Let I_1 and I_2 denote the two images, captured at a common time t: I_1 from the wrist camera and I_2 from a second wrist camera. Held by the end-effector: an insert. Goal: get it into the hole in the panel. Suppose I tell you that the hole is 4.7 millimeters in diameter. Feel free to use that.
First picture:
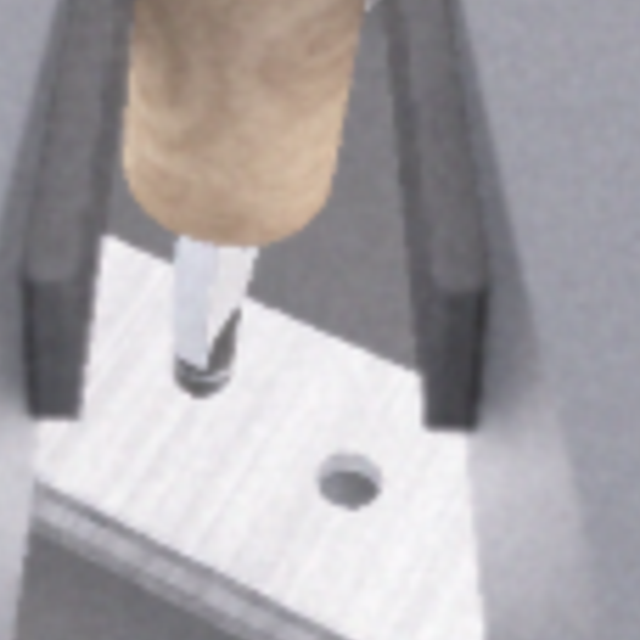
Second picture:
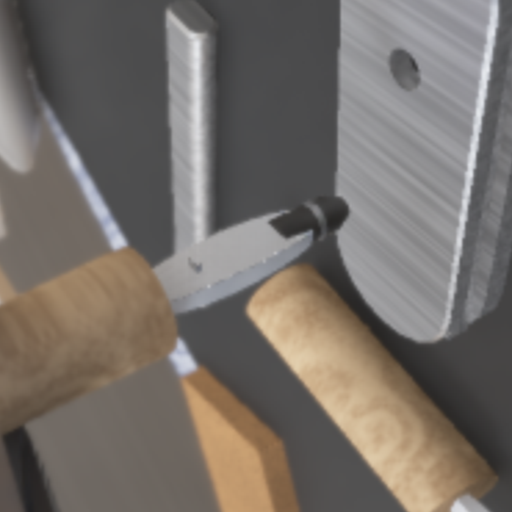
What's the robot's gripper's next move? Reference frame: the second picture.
Swing the insert's tail end 2.9 degrees down in the image and 4.9 degrees farther from the camera, pivoting on its leading end. Shift the insert 10 mm up in the image and 4 mm closer to the camera. Then guide it straight in.
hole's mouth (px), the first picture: [349, 480]
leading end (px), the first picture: [199, 382]
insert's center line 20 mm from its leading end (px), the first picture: [223, 200]
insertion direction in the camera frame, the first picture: [0.02, 0.74, 0.67]
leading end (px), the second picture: [341, 207]
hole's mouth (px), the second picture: [404, 69]
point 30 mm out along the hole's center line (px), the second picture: [146, 208]
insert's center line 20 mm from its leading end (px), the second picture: [176, 285]
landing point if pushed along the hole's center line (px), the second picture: [427, 161]
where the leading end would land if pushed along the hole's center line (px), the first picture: [200, 471]

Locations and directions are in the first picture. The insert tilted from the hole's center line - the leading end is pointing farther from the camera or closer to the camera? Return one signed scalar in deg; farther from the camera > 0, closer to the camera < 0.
3.3

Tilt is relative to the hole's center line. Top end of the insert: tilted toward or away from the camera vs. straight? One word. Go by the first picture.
toward

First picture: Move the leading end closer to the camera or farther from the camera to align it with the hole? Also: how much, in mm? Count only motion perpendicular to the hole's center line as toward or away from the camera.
0 mm

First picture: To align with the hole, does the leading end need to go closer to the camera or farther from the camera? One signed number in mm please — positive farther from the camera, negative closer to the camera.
0
